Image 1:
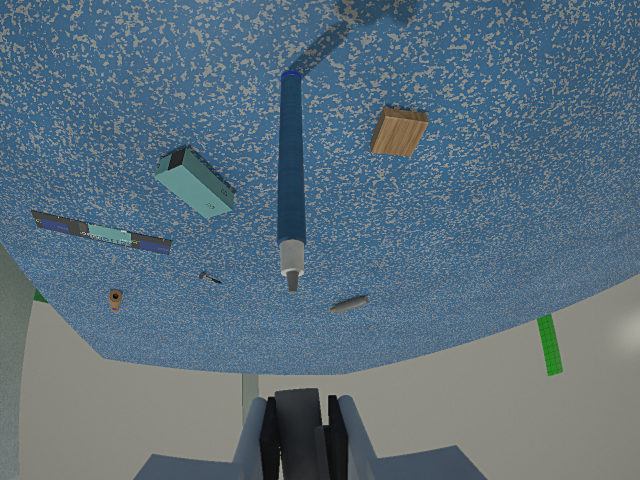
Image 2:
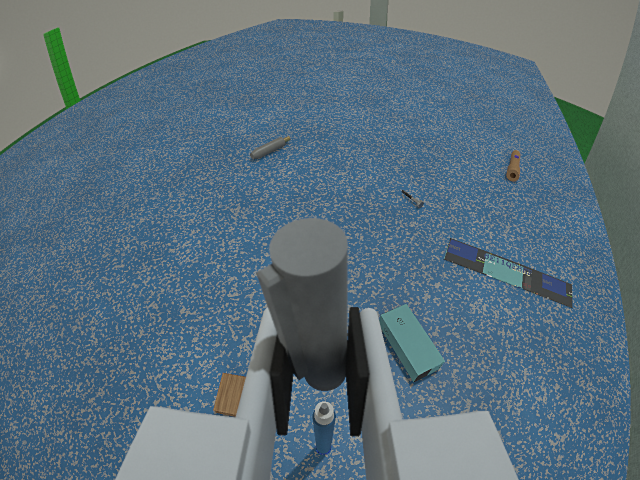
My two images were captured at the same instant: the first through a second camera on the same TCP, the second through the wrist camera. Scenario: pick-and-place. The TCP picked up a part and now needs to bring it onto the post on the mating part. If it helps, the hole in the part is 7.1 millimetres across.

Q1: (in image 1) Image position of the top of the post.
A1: (293, 292)

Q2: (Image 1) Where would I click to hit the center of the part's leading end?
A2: (296, 389)

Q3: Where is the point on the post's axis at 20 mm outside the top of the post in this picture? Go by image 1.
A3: (295, 374)

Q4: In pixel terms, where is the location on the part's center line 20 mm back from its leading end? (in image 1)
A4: (305, 472)

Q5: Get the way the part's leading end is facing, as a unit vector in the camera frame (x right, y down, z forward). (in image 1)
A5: [-0.11, -0.88, 0.47]

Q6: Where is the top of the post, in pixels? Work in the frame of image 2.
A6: (324, 405)

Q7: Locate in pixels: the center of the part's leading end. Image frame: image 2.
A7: (325, 371)

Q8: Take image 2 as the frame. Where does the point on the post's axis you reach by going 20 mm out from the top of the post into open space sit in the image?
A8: (324, 384)

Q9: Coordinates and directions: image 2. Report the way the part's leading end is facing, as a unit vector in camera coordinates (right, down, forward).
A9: [0.06, 0.69, 0.72]

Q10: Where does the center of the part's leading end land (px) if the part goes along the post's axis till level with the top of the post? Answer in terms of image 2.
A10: (324, 399)

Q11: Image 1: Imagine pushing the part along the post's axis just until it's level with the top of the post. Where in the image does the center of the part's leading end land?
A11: (292, 295)

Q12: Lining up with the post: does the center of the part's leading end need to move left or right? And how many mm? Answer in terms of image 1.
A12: right, 0.1 mm

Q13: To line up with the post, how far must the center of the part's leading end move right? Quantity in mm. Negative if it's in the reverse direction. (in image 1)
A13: 0.1

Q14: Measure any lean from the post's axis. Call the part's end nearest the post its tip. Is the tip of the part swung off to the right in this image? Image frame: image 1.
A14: No.

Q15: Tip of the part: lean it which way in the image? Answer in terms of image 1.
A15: Right

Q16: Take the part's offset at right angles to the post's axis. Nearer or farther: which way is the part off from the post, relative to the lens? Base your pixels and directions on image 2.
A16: Farther

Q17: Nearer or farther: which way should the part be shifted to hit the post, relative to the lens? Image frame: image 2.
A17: Nearer
